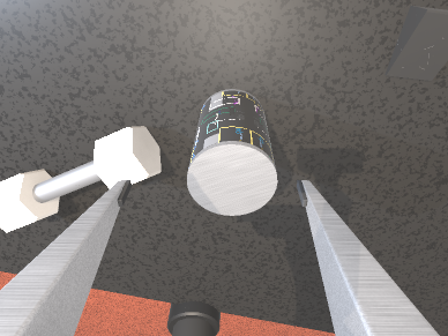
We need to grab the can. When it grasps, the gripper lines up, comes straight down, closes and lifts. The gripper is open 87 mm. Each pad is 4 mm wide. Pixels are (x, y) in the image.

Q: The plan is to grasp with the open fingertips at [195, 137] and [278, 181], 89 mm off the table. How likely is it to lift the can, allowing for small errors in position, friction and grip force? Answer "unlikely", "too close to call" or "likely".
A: likely
